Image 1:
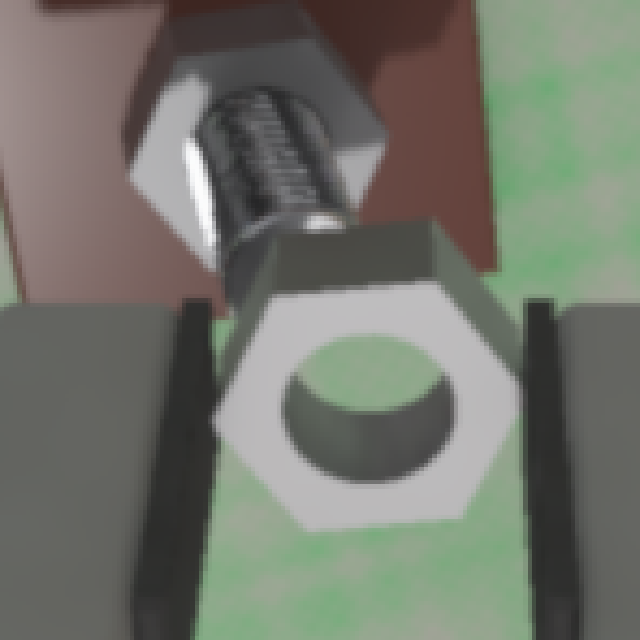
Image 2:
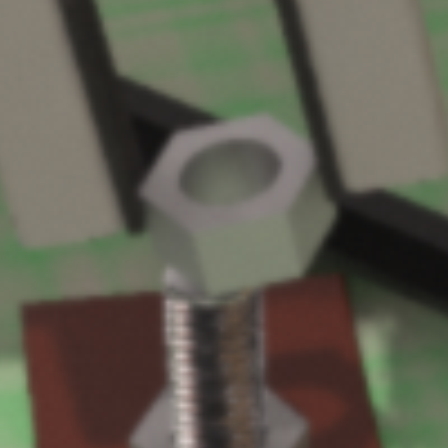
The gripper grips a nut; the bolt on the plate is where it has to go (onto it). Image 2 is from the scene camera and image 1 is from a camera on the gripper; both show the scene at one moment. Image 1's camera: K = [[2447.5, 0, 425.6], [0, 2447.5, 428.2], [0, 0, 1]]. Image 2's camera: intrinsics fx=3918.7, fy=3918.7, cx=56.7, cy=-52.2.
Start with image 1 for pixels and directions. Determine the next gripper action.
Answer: Swing the nut's rear end 10 deg to the right, pivoting on its leading end. Move the nut 3 mm to the left and 3 mm toward the viewer. Then slide it straight on.
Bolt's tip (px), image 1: [300, 281]
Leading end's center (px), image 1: [369, 339]
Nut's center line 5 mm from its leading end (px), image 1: [369, 380]
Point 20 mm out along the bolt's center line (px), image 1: [348, 433]
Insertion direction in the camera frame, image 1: [-0.18, -0.47, 0.86]
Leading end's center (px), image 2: [246, 237]
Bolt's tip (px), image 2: [212, 271]
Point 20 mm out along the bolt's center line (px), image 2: [205, 109]
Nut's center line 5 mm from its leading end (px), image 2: [236, 199]
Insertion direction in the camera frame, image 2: [0.05, 0.84, 0.54]
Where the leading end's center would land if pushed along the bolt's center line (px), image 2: [247, 280]
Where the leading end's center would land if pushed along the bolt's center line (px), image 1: [355, 301]
